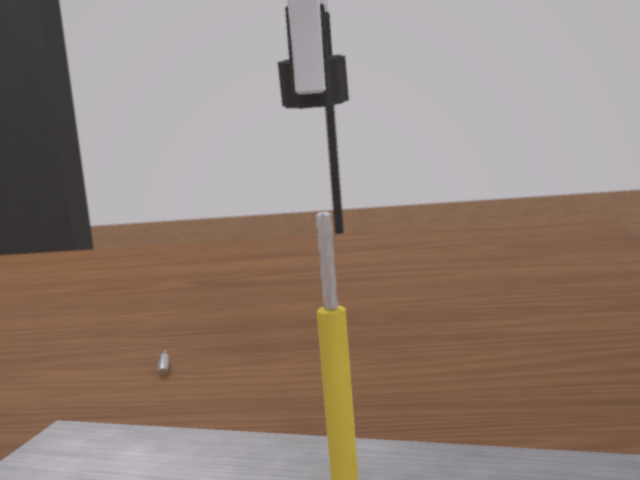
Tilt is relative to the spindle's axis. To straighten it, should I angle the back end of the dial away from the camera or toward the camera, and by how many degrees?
Away from the camera, 5.1 degrees
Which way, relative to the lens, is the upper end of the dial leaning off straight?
Toward the lens
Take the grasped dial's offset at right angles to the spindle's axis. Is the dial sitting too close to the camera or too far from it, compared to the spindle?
Too close
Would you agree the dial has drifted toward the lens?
Yes
